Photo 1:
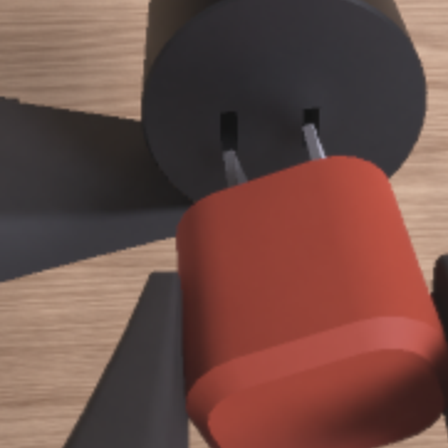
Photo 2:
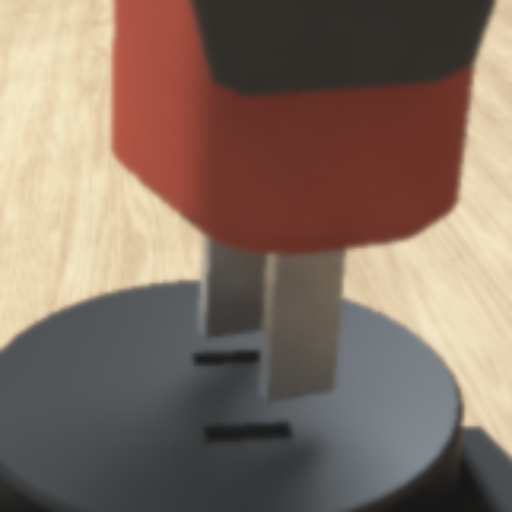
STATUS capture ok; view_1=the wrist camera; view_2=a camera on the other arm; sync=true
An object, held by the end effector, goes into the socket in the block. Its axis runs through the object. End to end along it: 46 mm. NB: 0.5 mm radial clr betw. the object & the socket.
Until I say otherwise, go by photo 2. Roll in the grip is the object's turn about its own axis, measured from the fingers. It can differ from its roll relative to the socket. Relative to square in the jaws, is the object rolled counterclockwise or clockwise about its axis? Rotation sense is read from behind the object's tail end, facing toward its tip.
Counterclockwise

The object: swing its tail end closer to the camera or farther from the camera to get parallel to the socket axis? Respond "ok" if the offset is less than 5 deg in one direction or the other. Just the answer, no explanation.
ok

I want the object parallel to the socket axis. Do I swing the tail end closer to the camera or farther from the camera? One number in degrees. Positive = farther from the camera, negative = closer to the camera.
-3

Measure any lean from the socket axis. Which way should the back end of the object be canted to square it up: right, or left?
It should be canted left.

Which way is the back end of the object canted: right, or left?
It's canted right.

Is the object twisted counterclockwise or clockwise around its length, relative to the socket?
Counterclockwise

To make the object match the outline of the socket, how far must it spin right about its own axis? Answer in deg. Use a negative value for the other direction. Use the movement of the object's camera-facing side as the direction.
-19

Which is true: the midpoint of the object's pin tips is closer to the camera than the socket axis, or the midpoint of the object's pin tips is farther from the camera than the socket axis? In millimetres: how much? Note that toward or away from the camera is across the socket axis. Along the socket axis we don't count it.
Farther, 0.6 mm
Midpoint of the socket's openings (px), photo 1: [269, 129]
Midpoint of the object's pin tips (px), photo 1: [273, 151]
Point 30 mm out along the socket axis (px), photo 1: [289, 267]
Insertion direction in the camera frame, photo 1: [-0.06, -0.56, 0.83]
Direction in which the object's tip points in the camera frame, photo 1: [-0.11, -0.60, 0.79]
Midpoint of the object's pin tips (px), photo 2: [262, 362]
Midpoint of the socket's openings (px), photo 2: [239, 392]
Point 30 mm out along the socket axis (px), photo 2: [238, 63]
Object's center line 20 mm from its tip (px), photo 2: [275, 143]
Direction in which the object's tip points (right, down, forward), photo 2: [-0.02, 0.94, 0.35]
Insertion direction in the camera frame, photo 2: [0.04, 0.92, 0.39]
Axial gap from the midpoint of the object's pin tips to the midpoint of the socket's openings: 2.8 mm
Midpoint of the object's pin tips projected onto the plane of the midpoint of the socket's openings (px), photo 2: [262, 389]
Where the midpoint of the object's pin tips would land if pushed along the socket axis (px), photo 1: [272, 140]
